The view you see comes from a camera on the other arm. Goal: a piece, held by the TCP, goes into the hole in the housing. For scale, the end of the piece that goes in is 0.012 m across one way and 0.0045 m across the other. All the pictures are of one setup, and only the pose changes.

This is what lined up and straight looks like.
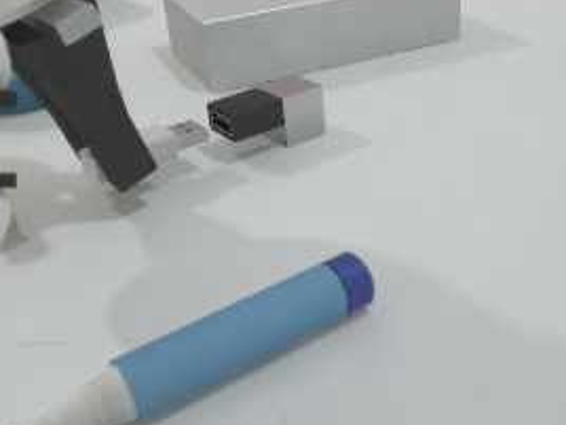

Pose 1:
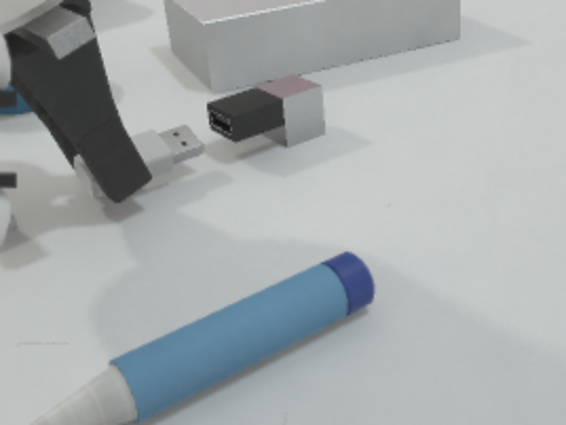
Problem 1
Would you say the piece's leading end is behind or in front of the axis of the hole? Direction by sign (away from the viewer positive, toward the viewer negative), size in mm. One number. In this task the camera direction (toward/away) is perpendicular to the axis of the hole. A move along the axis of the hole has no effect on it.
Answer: 1
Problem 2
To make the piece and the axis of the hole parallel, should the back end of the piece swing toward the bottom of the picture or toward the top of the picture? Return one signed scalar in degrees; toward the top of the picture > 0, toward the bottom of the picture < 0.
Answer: 0.0
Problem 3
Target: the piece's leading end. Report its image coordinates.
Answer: [194, 138]
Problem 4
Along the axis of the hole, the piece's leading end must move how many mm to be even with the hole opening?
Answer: 11 mm

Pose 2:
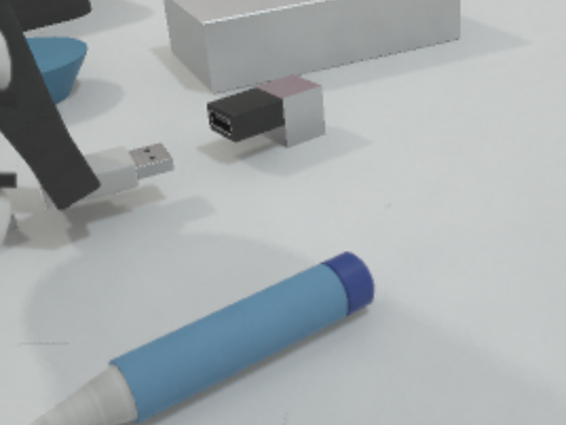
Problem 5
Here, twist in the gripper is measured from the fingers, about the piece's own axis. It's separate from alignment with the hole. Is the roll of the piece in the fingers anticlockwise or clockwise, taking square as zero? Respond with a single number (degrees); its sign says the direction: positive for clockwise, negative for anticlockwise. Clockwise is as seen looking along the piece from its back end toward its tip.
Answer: 17.3
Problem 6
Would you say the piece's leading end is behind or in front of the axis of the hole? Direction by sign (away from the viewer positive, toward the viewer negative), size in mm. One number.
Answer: -10
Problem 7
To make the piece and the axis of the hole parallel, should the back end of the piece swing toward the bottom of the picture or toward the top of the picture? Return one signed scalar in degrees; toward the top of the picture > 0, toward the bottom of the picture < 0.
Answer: -4.3
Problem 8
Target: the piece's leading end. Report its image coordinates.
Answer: [168, 156]
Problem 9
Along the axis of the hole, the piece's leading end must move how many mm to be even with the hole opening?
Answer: 26 mm

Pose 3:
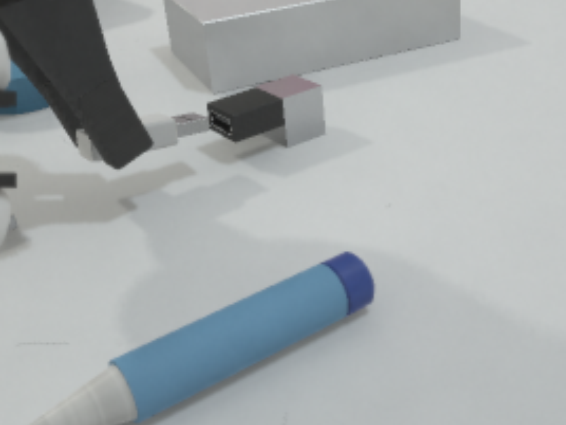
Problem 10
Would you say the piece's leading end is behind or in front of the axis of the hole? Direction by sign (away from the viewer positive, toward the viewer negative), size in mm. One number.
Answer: -6
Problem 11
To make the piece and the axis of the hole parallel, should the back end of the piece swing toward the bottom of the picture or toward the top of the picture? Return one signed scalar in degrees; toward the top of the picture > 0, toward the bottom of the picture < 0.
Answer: -6.0
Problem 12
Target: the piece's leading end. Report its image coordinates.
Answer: [201, 121]
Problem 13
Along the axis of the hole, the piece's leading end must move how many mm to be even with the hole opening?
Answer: 9 mm

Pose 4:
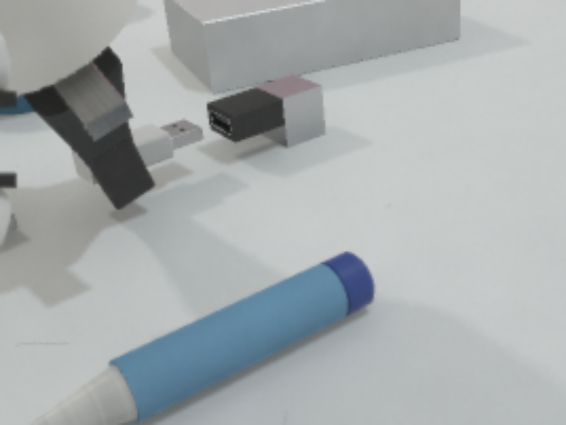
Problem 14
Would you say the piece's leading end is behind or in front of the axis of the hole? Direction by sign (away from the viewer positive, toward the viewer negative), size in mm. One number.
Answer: -2
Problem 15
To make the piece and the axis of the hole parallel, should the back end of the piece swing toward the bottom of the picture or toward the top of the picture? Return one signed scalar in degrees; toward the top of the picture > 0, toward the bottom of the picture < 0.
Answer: 0.7
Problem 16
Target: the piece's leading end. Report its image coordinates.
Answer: [194, 129]
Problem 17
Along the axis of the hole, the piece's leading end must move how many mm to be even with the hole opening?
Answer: 11 mm
